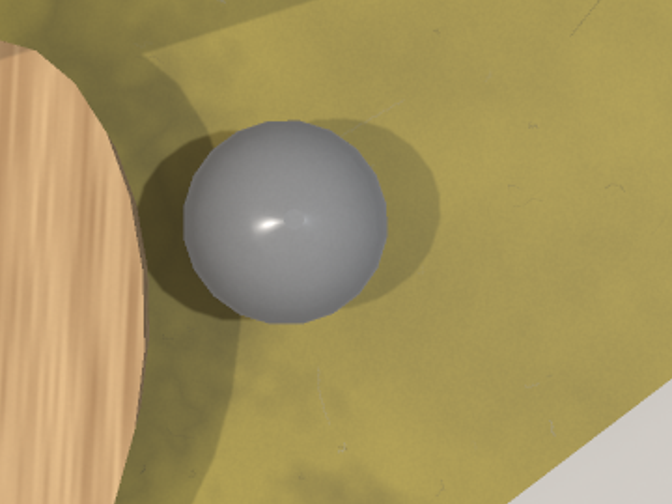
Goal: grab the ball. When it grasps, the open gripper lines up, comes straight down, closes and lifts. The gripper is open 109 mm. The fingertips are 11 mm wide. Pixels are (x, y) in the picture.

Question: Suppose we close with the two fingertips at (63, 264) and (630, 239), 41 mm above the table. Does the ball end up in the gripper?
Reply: No
